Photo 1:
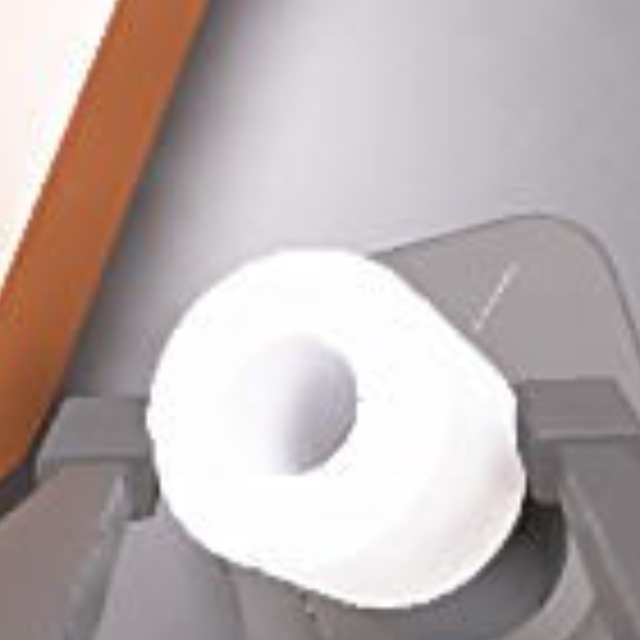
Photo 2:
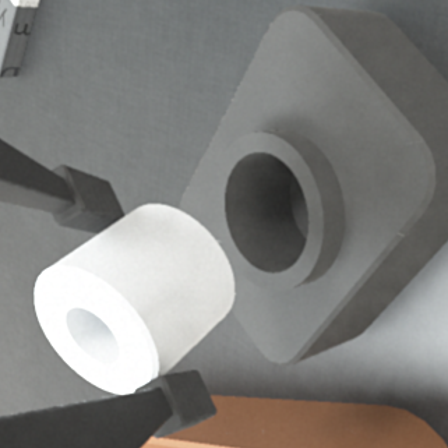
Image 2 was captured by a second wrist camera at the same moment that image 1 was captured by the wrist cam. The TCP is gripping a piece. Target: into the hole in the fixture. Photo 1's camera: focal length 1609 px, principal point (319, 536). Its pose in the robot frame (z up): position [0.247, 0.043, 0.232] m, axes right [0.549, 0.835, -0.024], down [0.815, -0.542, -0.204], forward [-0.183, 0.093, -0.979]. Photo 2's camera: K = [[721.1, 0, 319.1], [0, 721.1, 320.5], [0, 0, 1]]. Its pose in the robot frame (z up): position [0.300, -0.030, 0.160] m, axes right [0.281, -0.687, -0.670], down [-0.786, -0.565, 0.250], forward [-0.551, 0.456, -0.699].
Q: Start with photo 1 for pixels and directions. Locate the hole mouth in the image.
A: (448, 529)

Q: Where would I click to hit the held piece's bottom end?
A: (390, 467)

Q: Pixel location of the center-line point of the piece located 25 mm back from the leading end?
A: (299, 410)

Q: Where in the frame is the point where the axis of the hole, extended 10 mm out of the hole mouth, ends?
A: (453, 512)

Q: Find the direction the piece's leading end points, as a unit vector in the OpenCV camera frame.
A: [0.37, 0.17, 0.91]

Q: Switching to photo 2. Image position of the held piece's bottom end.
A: (177, 266)

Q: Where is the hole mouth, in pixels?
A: (264, 213)

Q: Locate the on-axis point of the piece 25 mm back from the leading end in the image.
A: (99, 330)

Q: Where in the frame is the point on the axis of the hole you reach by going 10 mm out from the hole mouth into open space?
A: (234, 219)

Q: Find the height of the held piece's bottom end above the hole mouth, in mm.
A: 30.5 mm

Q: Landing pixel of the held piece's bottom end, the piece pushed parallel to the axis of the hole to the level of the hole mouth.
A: (276, 242)

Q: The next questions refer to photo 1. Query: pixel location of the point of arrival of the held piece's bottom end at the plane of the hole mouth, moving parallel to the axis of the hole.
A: (385, 528)

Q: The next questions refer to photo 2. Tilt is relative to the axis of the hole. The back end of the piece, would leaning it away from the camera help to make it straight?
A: Yes

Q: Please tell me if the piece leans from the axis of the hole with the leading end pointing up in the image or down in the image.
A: Up

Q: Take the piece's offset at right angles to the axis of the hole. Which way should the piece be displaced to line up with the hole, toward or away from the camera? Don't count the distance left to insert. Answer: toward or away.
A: away

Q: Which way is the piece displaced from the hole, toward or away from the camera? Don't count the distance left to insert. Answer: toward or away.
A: toward

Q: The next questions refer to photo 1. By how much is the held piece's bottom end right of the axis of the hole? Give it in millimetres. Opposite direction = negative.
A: -7.8

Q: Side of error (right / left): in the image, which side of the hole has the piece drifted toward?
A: Left

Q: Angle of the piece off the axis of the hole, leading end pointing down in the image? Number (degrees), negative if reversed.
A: -1
